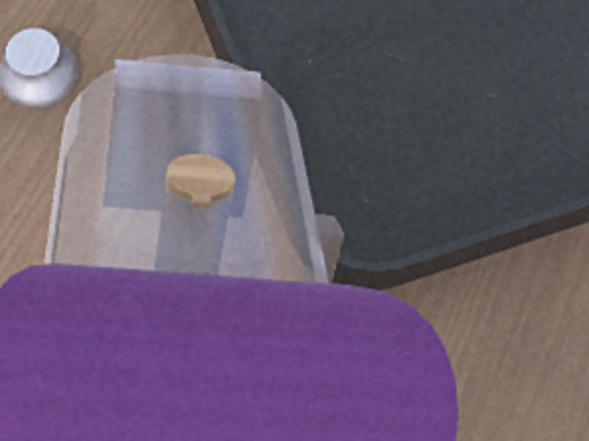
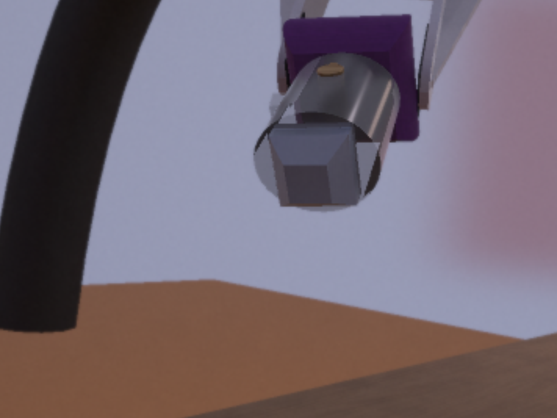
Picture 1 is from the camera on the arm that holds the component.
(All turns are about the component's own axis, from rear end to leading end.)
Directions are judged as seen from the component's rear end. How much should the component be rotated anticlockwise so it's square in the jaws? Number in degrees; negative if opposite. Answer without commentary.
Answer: 8
